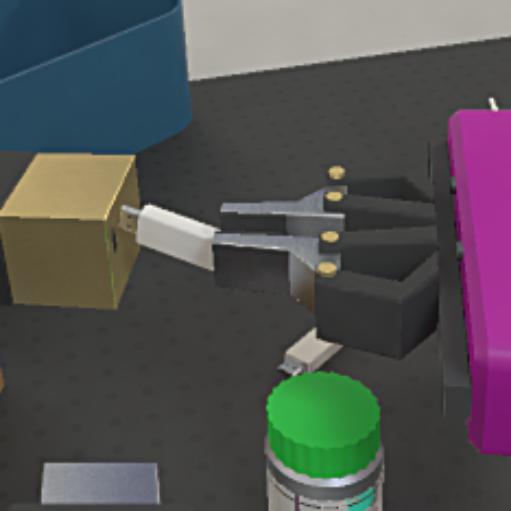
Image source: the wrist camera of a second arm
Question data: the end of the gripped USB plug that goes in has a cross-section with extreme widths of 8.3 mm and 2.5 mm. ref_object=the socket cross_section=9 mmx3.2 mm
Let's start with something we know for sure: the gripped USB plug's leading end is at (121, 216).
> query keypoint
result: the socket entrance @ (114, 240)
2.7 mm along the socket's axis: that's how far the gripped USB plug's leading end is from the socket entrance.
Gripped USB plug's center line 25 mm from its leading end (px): (195, 242)
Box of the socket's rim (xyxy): [112, 227, 116, 253]
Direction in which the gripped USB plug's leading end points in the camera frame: [-0.88, -0.29, 0.38]
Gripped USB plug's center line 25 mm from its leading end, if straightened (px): (201, 218)
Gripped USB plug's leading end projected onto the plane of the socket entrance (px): (113, 215)
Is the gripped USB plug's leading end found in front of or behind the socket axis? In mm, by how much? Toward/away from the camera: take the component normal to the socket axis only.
Hard to tell from this view: probably between 12.0 mm in front and 0.0 mm. A closer look or another angle would help.
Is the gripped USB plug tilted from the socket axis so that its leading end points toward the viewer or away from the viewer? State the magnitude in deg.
Away, 6°
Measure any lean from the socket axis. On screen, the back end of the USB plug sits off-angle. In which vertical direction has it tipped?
Down
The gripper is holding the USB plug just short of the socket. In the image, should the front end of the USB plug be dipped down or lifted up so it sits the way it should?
down
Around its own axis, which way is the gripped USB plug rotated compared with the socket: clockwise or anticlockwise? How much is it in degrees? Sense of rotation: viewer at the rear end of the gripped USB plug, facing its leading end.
Unclear from this view: somewhere between 9° clockwise and 29° anticlockwise. A closer look or another angle would help.
